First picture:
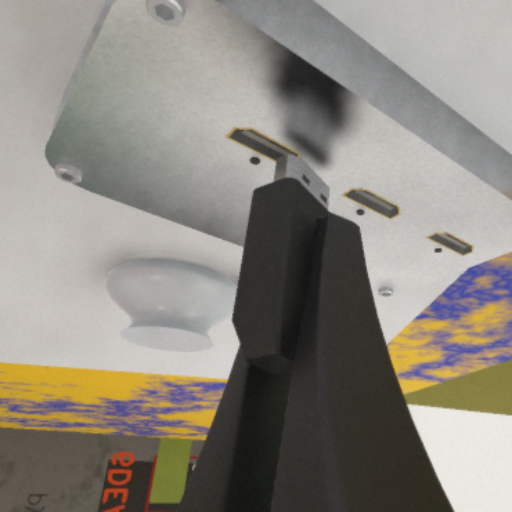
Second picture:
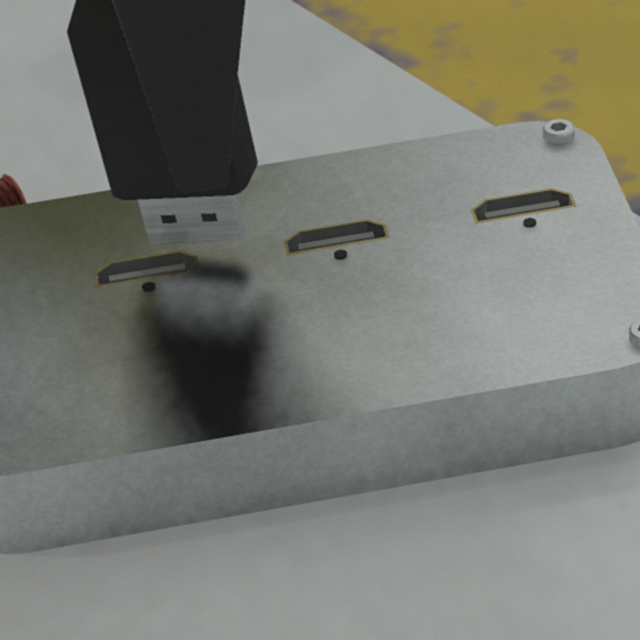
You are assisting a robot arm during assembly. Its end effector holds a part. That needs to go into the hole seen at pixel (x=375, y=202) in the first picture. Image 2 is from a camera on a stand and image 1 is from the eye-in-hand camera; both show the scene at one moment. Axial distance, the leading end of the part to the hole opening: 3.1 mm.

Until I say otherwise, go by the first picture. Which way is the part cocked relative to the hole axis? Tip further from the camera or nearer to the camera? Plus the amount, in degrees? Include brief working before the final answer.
Tip at (307, 176)
30 mm back along its center line: (293, 308)
If it were straight, that would be at (294, 315)
The difference has a component of 5.8 px nearer to the camera
At about 1.97 px/mm, that's 5.8 / 1.97 = 2.9 mm
Its rear end leans asin(2.9 / 30) = 6° that way, so its tip points further from the camera
=> Further, 6°
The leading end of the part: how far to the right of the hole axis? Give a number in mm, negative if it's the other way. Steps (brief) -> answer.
Tip at (307, 176), hole at (375, 202)
Gap along the axis ≈ 3.1 mm
Pushed straight in, it lands at (308, 163)
Its miss has a component of 68.5 px to the left
Scale that way ≈ 4.61 px/mm
Offset = 68.5 / 4.61 = 14.9 mm
=> -14.9
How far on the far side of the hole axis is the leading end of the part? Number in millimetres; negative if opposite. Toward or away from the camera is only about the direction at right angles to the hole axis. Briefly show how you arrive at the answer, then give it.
The first picture: tip at (307, 176), hole at (375, 202)
The second picture: tip at (199, 235), hole at (335, 235)
Let g be the gap along the axis, d the offset away from the first picture's camera, and s the offset to the right in the first picture
s ≈ -14.9 mm
In the first picture it looks -5.0 mm out along the axis: 0.84 g + 0.54 d + 0.04 s = -5.0
In the second picture it looks 2.6 mm out along the axis: 0.83 g - 0.43 d + 0.37 s = 2.6
Solving: g = 3.1 mm, d = -12.9 mm
=> -12.9
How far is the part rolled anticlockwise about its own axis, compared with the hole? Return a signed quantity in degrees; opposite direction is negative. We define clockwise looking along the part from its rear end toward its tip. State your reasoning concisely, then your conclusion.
Across its tip, its midline runs from (298, 179) to (316, 172)
Matched to the hole, that would run from (300, 181) to (313, 170)
So it's rolled about 20° clockwise
=> -20
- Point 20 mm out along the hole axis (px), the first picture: (373, 281)
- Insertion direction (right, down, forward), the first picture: [0.02, -0.92, 0.38]
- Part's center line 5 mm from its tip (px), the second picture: (192, 205)
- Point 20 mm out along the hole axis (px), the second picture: (320, 119)
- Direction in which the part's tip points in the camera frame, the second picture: [0.15, 0.80, 0.58]
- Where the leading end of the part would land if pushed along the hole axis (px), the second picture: (202, 252)
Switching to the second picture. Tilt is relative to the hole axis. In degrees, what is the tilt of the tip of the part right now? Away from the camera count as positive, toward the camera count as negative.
-4°
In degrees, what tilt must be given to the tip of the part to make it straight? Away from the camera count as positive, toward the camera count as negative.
+4°
